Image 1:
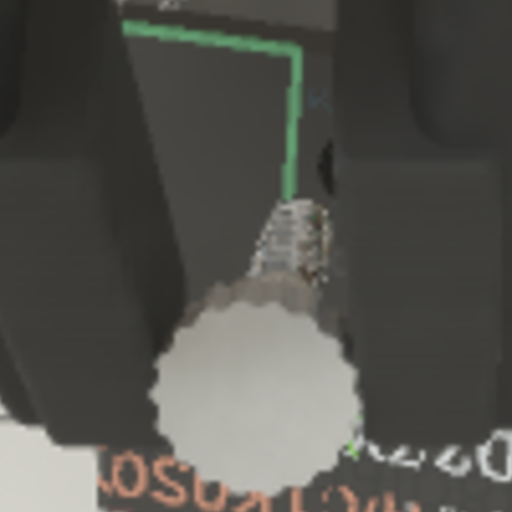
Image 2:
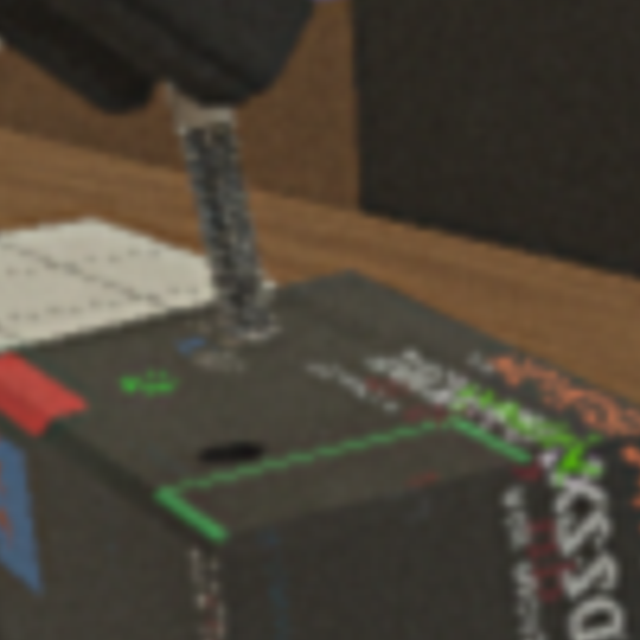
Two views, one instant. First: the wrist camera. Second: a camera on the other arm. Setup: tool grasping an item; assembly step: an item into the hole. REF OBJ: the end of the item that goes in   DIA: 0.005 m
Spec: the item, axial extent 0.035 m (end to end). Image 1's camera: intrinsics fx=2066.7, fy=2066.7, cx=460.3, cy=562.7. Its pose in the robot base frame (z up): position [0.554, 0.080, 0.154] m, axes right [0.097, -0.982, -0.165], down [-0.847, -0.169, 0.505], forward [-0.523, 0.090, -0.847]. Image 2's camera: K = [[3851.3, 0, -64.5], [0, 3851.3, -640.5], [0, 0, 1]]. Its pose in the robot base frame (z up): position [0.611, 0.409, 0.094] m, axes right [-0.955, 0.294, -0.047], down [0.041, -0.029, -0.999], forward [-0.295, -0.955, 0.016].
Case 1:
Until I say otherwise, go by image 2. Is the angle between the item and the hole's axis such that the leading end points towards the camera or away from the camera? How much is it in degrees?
Towards, 8.1 degrees
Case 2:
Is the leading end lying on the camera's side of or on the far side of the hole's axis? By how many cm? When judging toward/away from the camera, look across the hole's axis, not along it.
Camera's side, 0.12 cm
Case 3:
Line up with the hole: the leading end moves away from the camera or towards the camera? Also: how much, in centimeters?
Away, 0.12 cm
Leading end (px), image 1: (298,230)
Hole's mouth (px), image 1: (356,169)
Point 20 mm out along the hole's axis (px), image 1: (296,244)
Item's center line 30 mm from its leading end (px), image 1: (263,371)
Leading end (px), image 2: (249,336)
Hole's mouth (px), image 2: (231,453)
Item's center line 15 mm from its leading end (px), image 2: (211,156)
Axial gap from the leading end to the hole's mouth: 0.98 cm
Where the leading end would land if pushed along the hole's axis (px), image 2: (265,453)
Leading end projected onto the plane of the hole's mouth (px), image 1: (327,194)
